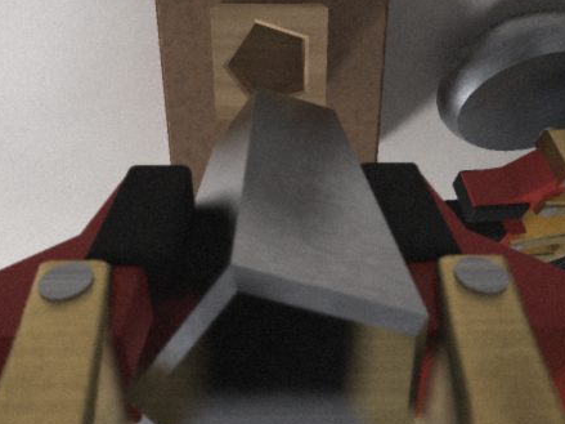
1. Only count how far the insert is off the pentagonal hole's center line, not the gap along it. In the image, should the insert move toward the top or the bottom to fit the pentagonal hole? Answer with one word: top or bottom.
top
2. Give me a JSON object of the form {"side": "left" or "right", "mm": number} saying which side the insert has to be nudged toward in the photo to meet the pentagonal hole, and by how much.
{"side": "left", "mm": 1.9}
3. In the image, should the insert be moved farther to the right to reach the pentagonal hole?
No
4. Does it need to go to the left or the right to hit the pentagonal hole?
left
